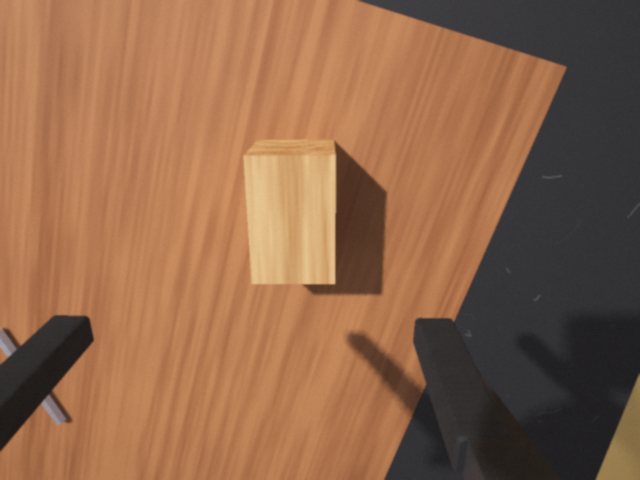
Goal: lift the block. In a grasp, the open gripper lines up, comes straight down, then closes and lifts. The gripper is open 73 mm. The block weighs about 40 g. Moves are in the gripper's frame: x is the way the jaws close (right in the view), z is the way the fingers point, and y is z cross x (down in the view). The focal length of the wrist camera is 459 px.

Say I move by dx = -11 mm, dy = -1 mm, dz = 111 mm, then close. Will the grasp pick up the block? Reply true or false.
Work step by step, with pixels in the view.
Open fingertips: (184, 195) and (345, 196)
Their height above the table: 5 mm
Way in: clear.
The fingers overlap it by 34 mm from their tips.
Width at the pads: 33 mm
Once gripped, the pads press on it head-on.
Weight: about 40 g
Center of mass: (294, 208), 1 mm horizontally from the middle of where it's gripped
The pads can hold that.
Answer: true
